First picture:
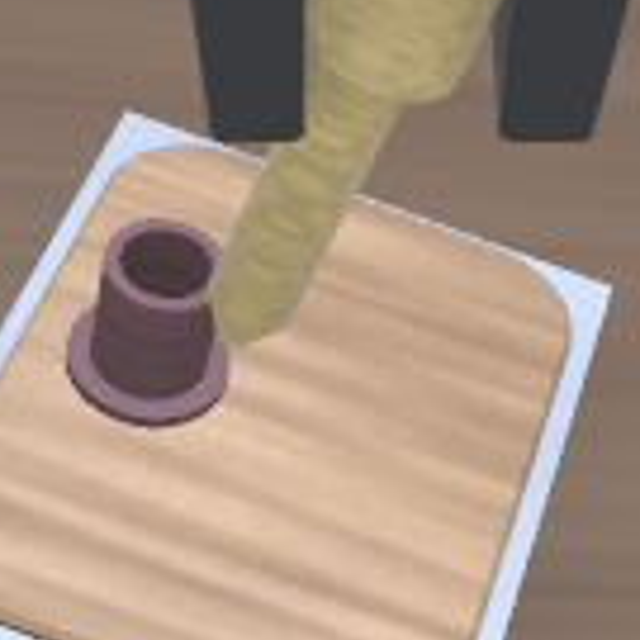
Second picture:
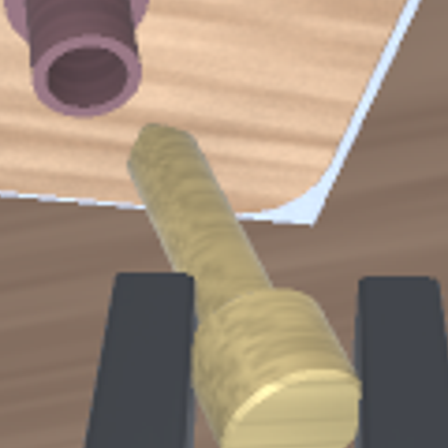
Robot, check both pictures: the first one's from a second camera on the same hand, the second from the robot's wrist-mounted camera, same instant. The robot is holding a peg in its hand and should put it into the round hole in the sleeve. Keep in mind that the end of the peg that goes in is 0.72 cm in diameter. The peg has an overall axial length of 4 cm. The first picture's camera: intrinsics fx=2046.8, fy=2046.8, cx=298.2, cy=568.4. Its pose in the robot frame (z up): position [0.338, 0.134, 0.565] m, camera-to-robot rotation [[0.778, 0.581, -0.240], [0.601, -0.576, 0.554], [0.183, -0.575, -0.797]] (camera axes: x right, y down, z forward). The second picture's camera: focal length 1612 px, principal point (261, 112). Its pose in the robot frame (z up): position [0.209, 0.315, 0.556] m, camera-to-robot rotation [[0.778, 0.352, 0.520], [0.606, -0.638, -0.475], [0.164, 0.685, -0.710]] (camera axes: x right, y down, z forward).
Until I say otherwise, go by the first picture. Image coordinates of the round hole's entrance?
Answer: (166, 263)
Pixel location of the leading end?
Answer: (231, 338)
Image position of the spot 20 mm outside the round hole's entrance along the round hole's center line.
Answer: (201, 77)
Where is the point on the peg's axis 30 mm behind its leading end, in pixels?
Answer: (377, 42)
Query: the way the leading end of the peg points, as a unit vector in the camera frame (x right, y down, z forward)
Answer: [-0.36, 0.61, 0.70]
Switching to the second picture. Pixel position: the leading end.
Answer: (150, 131)
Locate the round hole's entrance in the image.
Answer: (87, 77)
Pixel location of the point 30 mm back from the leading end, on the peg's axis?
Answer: (255, 344)
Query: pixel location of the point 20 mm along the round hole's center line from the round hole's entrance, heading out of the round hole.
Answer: (107, 234)
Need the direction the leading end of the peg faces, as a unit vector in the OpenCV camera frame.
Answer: [-0.35, -0.59, 0.73]
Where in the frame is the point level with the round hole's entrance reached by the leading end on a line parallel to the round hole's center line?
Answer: (149, 128)
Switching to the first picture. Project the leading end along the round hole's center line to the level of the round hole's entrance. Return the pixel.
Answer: (230, 341)
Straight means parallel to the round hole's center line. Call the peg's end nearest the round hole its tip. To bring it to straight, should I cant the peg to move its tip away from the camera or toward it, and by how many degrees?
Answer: Tip away from the camera, 6°
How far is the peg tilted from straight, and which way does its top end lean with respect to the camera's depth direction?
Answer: 6 degrees, top end away from the camera
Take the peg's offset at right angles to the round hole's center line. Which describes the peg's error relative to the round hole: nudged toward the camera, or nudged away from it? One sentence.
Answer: It's nudged toward the camera.
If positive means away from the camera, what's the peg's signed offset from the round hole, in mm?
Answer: -6.9 mm
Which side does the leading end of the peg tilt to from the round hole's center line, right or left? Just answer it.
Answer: Left
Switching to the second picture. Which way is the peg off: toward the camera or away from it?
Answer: Away from the camera, 7.9 mm.
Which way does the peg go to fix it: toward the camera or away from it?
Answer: Toward the camera, 7.9 mm.
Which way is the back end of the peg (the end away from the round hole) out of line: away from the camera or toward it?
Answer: Toward it
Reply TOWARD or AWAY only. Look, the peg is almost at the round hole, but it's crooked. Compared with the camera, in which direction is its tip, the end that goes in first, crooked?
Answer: AWAY
